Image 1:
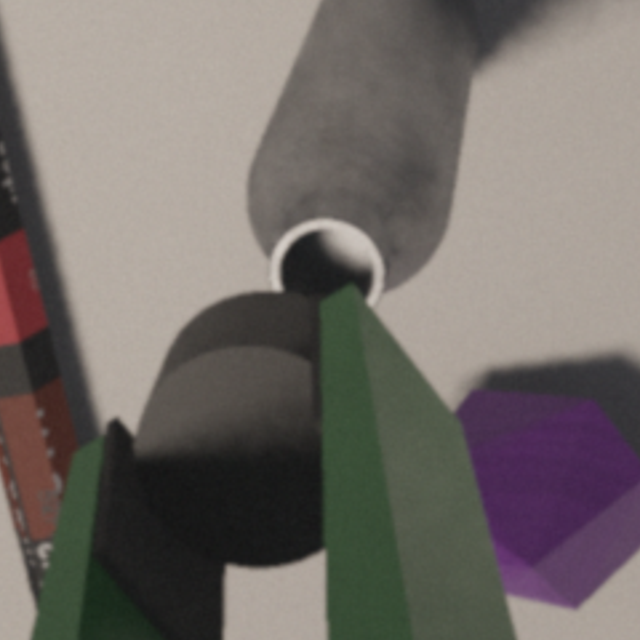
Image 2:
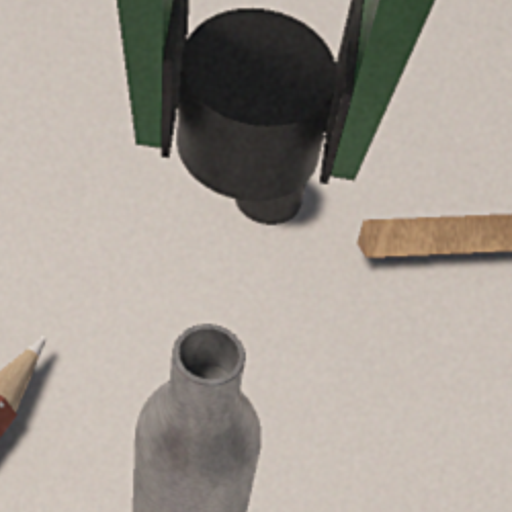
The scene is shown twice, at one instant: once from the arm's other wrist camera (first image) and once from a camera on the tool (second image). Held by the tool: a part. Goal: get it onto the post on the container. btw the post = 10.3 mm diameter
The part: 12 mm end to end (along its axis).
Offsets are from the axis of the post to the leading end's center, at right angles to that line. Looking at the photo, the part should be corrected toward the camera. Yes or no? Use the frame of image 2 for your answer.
Yes
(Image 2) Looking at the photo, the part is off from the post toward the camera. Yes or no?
No
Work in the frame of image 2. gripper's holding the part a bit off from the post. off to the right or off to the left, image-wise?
to the right
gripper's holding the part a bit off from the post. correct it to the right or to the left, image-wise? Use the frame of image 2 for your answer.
to the left
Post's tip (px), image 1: (326, 274)
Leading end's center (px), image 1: (270, 395)
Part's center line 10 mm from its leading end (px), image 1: (255, 449)
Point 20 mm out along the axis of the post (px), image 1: (303, 355)
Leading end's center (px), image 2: (248, 145)
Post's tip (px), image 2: (209, 353)
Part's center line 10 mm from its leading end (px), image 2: (258, 78)
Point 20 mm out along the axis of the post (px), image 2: (220, 262)
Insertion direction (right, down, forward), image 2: [-0.11, 0.41, 0.91]
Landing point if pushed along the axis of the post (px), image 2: (221, 336)
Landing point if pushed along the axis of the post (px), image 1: (319, 236)
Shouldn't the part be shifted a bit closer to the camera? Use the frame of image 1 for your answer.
No
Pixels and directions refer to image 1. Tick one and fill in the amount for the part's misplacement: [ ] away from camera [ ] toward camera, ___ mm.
Toward camera, 3.1 mm
